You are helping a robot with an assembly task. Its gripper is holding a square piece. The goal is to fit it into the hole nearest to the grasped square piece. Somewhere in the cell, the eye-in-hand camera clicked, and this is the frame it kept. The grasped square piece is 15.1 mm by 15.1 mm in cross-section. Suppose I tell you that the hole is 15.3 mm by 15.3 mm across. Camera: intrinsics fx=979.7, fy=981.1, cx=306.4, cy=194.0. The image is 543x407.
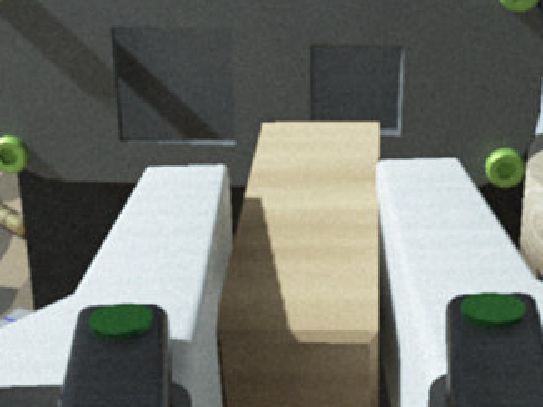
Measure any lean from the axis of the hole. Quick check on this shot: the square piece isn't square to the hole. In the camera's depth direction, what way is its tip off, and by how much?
Toward the camera, 7°
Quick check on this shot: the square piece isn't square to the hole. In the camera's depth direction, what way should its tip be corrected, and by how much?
Away from the camera, 7°
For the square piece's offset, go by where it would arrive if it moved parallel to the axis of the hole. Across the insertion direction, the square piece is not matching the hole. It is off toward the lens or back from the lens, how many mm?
Toward the lens, 1 mm.
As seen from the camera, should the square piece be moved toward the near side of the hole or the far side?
far
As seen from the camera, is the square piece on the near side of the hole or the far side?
near
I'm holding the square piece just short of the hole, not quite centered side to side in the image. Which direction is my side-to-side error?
Leftward.
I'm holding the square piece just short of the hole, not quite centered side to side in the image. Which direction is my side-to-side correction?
Rightward.
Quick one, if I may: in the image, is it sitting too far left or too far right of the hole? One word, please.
left
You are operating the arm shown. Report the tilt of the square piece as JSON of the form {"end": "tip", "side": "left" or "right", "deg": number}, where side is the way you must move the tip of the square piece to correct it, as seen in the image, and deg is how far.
{"end": "tip", "side": "right", "deg": 2}
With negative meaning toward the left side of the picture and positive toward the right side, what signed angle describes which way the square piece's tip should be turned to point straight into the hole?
+2°
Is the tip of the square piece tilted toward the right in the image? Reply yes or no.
no
